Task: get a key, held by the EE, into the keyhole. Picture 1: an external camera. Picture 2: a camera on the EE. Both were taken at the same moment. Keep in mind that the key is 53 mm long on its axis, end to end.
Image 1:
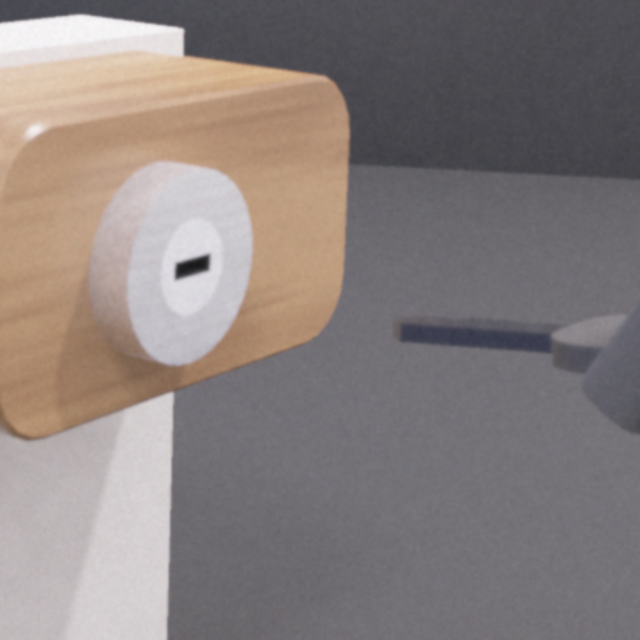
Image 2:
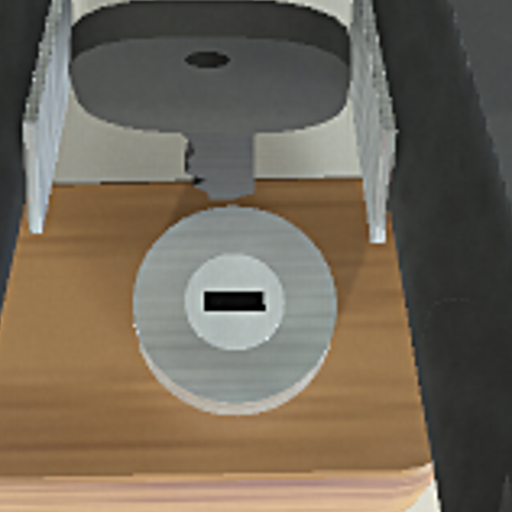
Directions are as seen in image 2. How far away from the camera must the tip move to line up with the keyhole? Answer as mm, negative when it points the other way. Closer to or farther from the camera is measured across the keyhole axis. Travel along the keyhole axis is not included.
-3
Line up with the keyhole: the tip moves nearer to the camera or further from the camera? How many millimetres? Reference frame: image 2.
nearer, 3 mm
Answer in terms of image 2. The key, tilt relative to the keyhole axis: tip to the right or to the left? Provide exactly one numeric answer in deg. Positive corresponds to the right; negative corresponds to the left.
1
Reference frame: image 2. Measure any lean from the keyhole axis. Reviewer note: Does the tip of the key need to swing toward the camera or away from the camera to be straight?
The tip needs to swing 7° toward the camera.
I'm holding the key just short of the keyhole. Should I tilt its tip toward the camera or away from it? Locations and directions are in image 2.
Toward the camera.
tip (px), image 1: [397, 326]
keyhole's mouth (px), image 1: [192, 266]
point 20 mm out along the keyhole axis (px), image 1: [302, 289]
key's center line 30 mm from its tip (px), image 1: [589, 340]
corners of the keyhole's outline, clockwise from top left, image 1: [174, 262], [210, 252], [210, 271], [173, 281]
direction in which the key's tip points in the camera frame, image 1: [-0.88, -0.02, 0.48]
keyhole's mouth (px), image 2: [234, 301]
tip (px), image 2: [220, 188]
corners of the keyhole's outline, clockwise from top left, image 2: [204, 292], [264, 290], [265, 310], [204, 311]
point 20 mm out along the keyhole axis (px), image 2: [236, 254]
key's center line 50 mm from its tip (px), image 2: [207, 32]
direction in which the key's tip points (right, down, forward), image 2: [0.06, 0.36, 0.93]
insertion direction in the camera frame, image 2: [0.03, 0.46, 0.89]
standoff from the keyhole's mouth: 35 mm
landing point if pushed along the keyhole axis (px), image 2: [218, 280]
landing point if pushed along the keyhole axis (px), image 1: [201, 284]
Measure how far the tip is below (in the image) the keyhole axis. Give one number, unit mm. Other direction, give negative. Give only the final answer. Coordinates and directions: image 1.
2
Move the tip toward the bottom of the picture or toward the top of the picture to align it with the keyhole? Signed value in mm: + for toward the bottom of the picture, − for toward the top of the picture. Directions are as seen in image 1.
-2
